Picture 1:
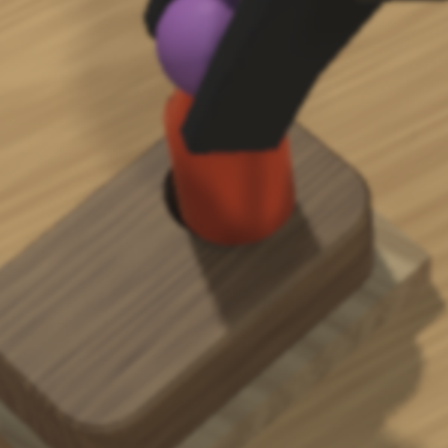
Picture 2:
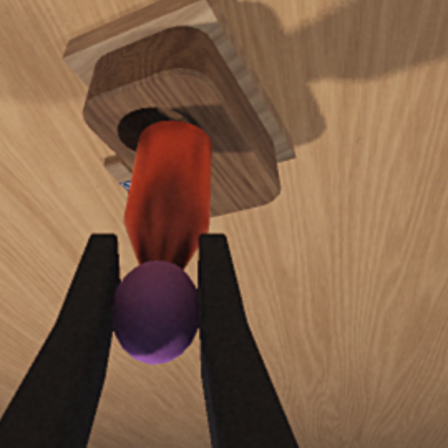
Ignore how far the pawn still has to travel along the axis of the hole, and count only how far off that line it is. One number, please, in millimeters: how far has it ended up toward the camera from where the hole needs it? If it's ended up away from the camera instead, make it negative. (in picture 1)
+6 mm
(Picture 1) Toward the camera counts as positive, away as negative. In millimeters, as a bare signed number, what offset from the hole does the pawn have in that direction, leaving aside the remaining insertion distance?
6
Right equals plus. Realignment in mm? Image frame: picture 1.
-2 mm
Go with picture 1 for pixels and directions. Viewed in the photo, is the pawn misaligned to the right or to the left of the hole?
Right
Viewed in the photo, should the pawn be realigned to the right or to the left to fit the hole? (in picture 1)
Left
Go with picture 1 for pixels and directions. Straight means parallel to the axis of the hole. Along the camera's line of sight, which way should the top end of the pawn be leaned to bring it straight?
Toward the camera
